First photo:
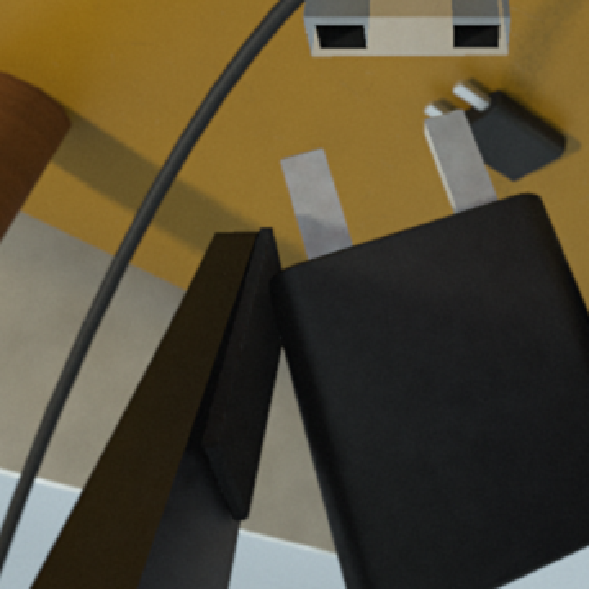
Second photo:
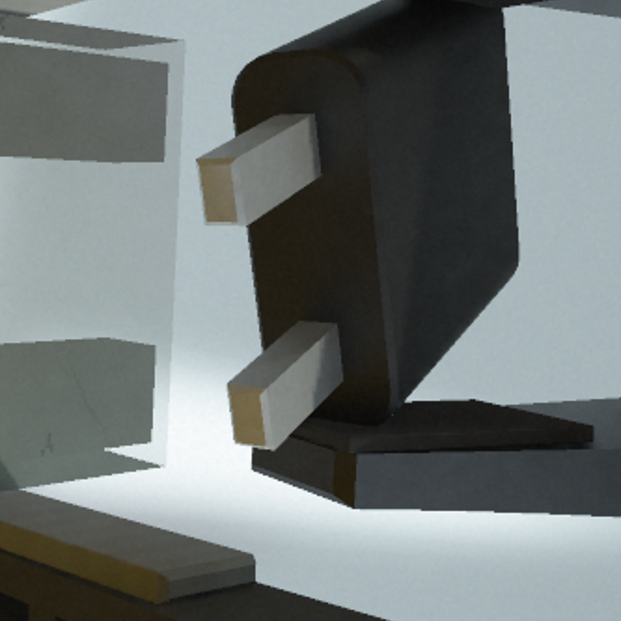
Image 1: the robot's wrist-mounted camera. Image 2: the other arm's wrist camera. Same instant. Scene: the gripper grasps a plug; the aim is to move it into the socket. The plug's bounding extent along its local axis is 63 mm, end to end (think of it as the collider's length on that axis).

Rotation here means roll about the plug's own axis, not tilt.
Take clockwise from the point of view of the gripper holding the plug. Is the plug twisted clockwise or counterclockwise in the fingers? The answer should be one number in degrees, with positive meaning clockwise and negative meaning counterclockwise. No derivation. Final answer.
2.0
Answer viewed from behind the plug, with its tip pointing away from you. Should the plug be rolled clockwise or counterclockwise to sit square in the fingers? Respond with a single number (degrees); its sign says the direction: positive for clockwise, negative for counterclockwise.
-2.0
